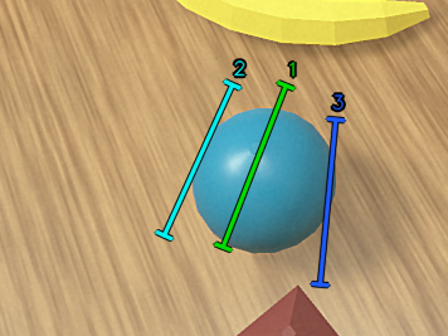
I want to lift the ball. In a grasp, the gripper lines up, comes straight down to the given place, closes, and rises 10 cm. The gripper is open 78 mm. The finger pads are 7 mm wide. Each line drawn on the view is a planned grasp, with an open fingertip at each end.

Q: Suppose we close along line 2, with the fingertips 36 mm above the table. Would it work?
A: No.
